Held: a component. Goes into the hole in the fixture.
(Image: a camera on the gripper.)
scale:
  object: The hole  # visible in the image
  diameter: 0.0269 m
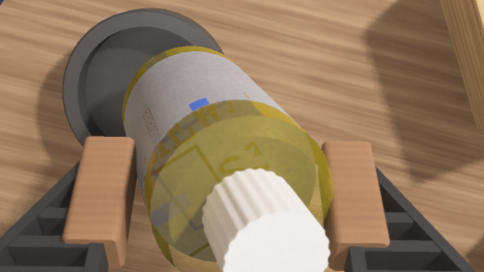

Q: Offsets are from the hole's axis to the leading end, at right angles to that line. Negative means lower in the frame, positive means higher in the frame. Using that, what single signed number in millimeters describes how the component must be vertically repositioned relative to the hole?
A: +1.5 mm

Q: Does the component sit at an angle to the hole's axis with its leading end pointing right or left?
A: left

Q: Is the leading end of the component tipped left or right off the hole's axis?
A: left

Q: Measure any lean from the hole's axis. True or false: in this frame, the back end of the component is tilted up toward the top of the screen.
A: False
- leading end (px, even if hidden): [187, 109]
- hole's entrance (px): [147, 98]
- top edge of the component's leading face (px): [187, 54]
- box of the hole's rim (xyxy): [77, 27, 216, 165]
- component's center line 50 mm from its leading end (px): [261, 233]
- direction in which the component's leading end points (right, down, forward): [-0.26, -0.41, 0.87]
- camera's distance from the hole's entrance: 12.6 cm
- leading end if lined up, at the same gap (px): [145, 101]
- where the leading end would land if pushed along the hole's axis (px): [189, 105]
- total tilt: 15°
